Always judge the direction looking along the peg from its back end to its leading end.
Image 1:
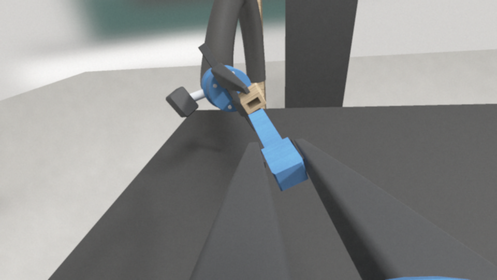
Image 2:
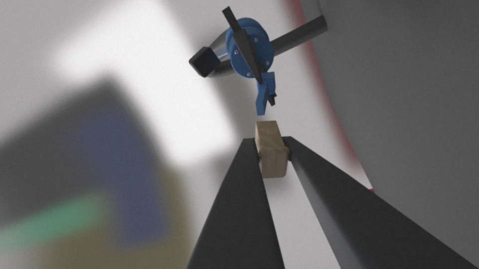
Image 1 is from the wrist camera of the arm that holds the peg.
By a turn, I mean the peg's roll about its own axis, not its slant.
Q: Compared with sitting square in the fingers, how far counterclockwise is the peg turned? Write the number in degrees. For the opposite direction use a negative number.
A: 19
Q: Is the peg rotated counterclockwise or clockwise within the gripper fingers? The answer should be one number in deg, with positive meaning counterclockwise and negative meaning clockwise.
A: 19
